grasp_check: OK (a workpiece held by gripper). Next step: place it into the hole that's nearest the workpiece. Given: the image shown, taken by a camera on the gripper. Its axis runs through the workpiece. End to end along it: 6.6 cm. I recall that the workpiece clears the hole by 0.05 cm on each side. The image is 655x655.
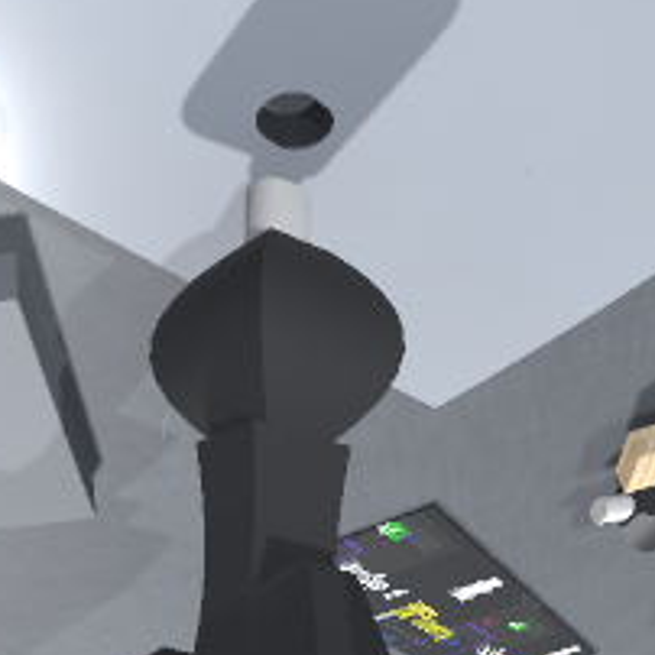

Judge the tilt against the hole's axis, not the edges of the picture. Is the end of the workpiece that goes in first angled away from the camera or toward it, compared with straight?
toward
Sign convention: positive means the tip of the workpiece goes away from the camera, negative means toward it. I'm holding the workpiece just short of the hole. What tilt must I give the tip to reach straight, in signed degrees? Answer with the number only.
8
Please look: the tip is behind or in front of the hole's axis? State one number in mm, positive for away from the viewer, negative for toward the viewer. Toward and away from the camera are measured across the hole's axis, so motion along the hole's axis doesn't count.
+7.0
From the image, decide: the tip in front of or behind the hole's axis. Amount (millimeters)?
7.0 mm behind
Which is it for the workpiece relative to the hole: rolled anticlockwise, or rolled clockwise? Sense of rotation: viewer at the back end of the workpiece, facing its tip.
anticlockwise
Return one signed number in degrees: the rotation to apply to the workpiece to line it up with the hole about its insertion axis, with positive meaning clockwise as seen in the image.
11
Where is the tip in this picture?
[277, 193]
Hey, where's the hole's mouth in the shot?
[294, 121]
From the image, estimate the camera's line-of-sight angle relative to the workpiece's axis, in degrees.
58
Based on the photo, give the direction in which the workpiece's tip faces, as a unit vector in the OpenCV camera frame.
[0.07, -0.82, 0.56]
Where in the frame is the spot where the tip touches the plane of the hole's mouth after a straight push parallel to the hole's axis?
[274, 180]
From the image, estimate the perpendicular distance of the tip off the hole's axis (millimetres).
7.7
